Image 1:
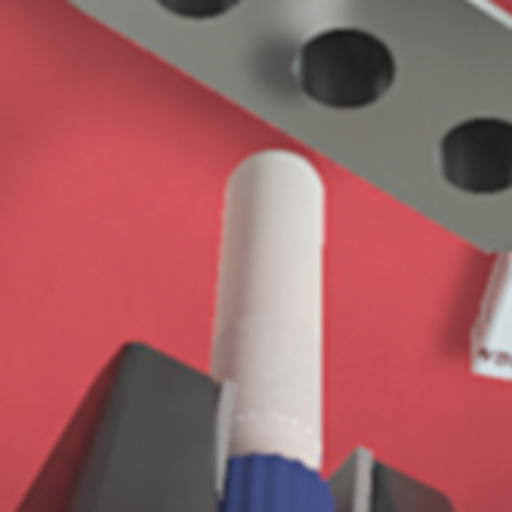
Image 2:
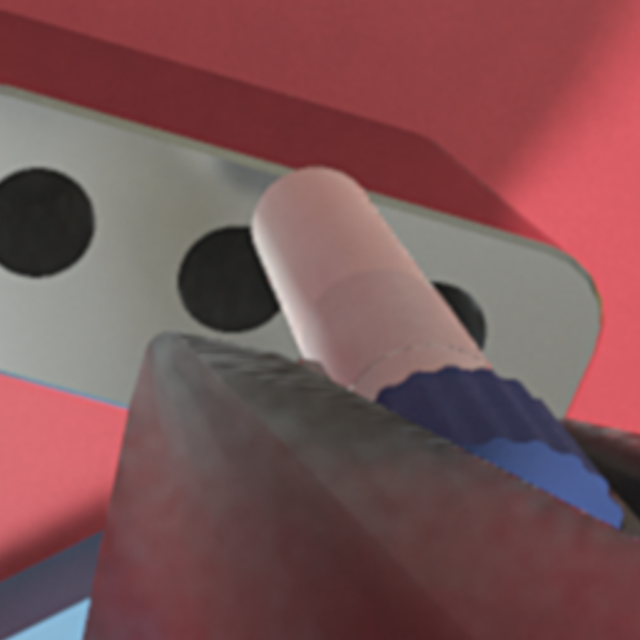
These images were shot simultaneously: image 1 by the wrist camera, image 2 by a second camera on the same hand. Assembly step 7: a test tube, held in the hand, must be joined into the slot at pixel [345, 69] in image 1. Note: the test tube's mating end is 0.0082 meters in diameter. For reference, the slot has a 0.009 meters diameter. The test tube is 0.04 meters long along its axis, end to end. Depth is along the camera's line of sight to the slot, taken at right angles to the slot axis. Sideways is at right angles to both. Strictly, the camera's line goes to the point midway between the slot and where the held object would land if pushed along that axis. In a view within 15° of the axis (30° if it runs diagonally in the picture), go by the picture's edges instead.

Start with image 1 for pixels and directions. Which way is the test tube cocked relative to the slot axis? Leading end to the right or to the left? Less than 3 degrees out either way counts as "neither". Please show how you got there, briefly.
Leading end at (274, 185)
30 mm back along its center line: (261, 464)
If it were straight, that would be at (242, 462)
The difference has a component of 19.1 px to the right
At about 14.25 px/mm, that's 19.1 / 14.25 = 1.3 mm
Its tail end leans asin(1.3 / 30) = 2° that way, so its leading end points to the left
Answer: neither
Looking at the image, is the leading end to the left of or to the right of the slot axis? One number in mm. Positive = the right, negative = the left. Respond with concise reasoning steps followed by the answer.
Leading end at (274, 185), slot at (345, 69)
Gap along the axis ≈ 8.4 mm
Pushed straight in, it lands at (281, 124)
Its miss has a component of 58.6 px to the left
Scale that way ≈ 11.12 px/mm
Offset = 58.6 / 11.12 = 5.3 mm
Answer: -5.3
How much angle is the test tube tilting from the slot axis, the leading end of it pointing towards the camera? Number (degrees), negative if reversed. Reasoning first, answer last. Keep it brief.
If it were straight, the test tube would be seen about 40° from end-on
It's seen about 40° from end-on
Its tail end leans 40 - 40 = 0°
Answer: 0
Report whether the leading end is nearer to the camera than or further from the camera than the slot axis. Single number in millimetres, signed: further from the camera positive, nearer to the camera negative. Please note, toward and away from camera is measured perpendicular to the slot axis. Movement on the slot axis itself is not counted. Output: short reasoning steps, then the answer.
Image 1: leading end at (274, 185), slot at (345, 69)
Image 2: leading end at (309, 219), slot at (235, 280)
Let g be the gap along the axis, d the offset away from image 1's camera, and s the offset to the right in image 1
s ≈ -5.3 mm
In image 1 it looks 10.2 mm out along the axis: 0.58 g + 0.81 d + 0.02 s = 10.2
In image 2 it looks -1.6 mm out along the axis: 0.41 g - 0.9 d - 0.18 s = -1.6
Solving: g = 8.4 mm, d = 6.7 mm
Answer: 6.7
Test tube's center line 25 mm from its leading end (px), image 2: (402, 382)
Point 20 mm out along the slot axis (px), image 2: (292, 398)
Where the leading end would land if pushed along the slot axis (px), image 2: (283, 183)
